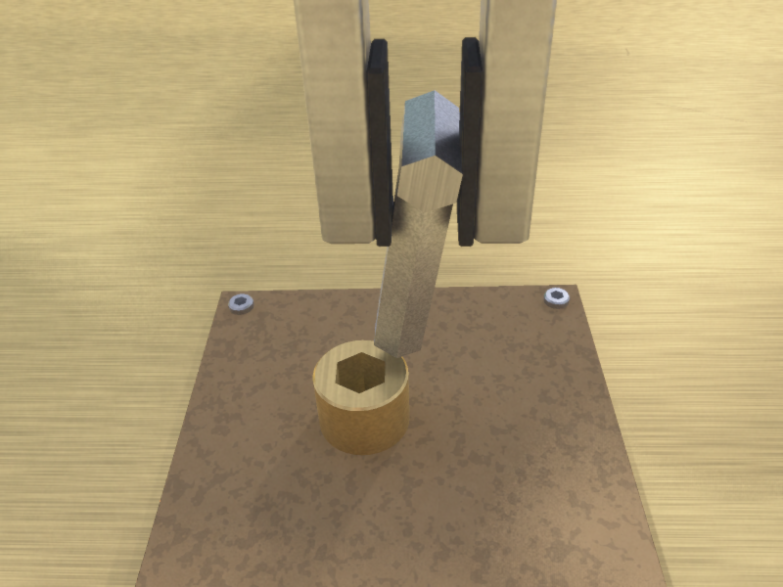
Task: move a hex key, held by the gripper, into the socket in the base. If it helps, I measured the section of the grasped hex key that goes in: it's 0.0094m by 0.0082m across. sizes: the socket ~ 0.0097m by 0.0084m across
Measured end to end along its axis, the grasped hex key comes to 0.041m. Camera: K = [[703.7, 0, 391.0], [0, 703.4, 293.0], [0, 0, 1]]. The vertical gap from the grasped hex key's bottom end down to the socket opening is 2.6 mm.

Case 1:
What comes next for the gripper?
Tilt the hex key's tail end 8° left and 4° away from the camera, pivoting on its tip. Move the hex key 6.7 mm left and 4.6 mm towards the camera. Then slide it straight in.
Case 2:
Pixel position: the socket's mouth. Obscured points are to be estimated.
[360, 372]
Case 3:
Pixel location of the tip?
[397, 339]
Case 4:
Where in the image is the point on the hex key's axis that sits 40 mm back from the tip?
[433, 143]
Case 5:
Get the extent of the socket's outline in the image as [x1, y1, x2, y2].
[335, 353, 385, 392]
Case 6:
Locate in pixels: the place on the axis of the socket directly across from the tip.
[359, 361]
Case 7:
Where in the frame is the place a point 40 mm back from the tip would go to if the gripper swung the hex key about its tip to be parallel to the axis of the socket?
[389, 132]
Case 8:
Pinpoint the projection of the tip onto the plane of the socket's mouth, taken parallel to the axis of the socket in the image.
[397, 350]
